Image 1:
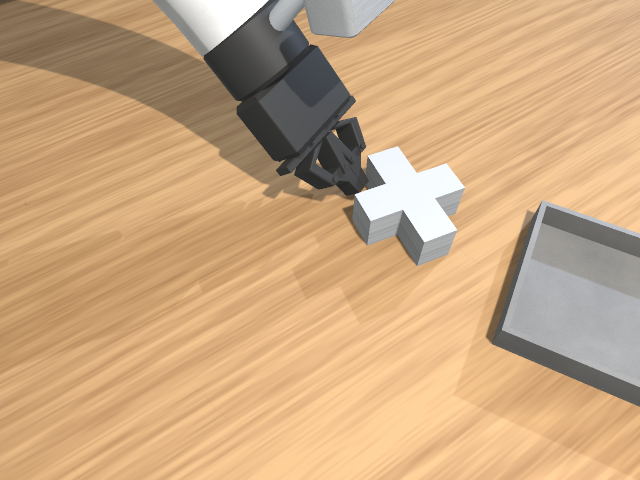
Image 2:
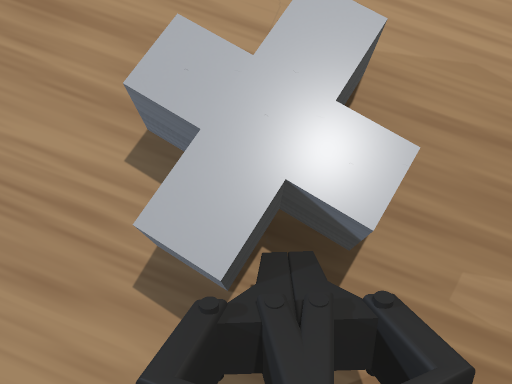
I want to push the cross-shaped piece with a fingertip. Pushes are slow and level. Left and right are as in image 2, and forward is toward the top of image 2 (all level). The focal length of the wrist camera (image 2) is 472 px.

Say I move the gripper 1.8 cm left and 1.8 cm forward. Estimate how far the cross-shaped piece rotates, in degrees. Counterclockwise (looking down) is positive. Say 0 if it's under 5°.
-20
